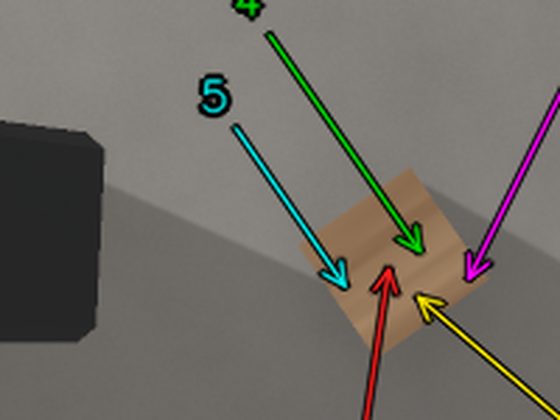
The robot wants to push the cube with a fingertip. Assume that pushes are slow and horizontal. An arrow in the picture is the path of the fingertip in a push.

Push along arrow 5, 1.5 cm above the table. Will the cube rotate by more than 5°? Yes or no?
Yes
